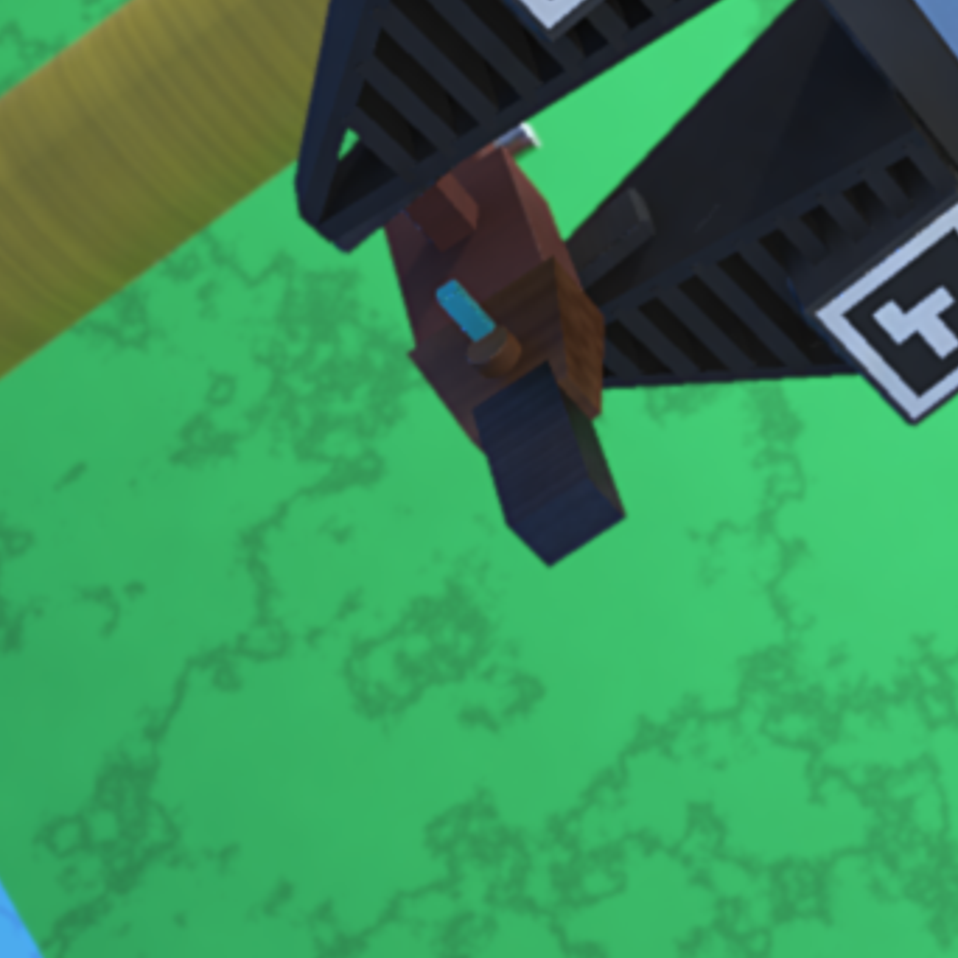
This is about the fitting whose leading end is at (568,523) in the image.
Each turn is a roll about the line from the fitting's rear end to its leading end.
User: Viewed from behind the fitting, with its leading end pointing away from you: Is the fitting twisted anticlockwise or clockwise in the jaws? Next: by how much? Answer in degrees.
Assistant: anticlockwise, 6 deg

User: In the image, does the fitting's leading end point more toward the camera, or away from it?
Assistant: toward

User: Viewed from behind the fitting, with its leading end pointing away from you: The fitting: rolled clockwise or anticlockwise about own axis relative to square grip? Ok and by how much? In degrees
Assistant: anticlockwise, 6 deg

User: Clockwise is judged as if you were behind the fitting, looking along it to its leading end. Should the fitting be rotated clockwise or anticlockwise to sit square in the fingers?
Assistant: clockwise

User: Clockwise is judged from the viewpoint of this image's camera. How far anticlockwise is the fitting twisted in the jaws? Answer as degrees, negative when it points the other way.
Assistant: -6
